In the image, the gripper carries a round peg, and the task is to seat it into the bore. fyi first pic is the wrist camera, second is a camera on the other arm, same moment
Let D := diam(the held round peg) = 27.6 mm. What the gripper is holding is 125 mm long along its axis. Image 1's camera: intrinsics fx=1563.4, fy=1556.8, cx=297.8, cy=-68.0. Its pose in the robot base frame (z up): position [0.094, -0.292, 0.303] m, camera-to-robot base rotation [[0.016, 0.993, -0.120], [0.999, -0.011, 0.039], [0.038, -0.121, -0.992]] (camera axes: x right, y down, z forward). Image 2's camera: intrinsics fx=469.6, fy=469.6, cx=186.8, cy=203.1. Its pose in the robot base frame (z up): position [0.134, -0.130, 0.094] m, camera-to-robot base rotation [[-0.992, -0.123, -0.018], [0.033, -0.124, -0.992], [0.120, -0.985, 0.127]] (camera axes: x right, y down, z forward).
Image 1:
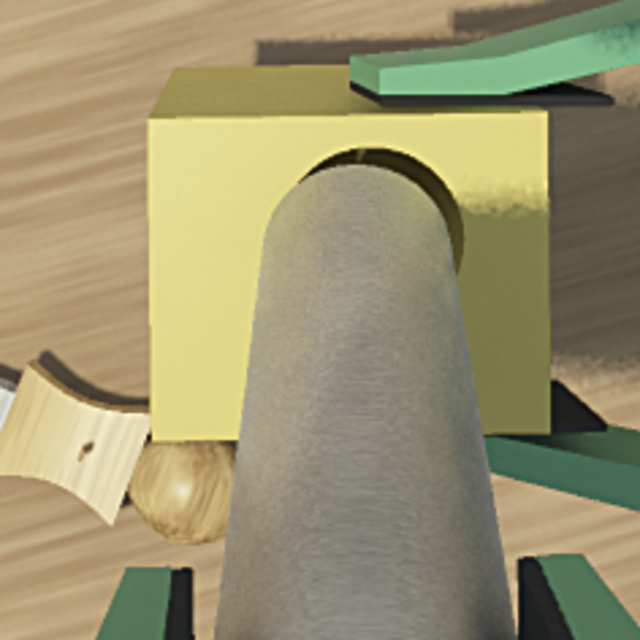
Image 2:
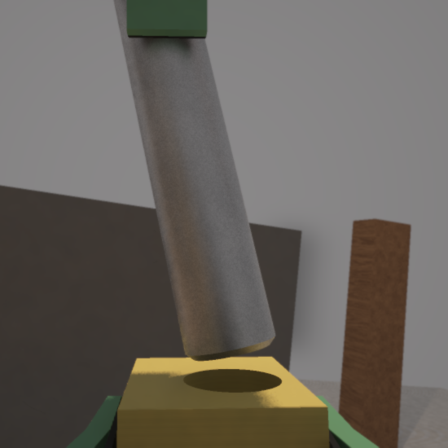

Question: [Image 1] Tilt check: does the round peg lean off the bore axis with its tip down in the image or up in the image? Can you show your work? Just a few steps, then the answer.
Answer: Tip at [356, 248]
50 mm back along its center line: [360, 421]
If it were straight, that would be at [385, 337]
The difference has a component of 86.6 px down in the image
At about 8.6 px/mm, that's 86.6 / 8.6 = 10.1 mm
Its rear end leans asin(10.1 / 50) = 12° that way, so its tip points up in the image
Answer: Up
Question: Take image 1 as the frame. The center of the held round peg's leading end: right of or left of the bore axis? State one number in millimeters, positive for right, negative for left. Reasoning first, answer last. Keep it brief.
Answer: Tip at [356, 248], bore at [371, 239]
Gap along the axis ≈ 7.6 mm
Pushed straight in, it lands at [352, 238]
Its miss has a component of 18.2 px left
Scale that way ≈ 6.56 px/mm
Offset = 18.2 / 6.56 = 2.8 mm
Answer: -2.8
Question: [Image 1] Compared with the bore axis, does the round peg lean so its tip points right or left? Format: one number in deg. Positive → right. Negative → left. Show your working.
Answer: Tip at [356, 248]
50 mm back along its center line: [360, 421]
If it were straight, that would be at [385, 337]
The difference has a component of 24.6 px left
At about 8.63 px/mm, that's 24.6 / 8.63 = 2.9 mm
Its rear end leans asin(2.9 / 50) = 3° that way, so its tip points right
Answer: 3
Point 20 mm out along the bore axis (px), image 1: [382, 268]
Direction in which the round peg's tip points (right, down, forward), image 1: [0.03, -0.21, 0.98]
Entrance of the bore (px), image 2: [232, 379]
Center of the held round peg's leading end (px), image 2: [231, 350]
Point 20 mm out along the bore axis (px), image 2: [231, 309]
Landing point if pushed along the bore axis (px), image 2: [232, 377]
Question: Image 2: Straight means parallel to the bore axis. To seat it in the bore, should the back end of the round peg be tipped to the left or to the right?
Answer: right
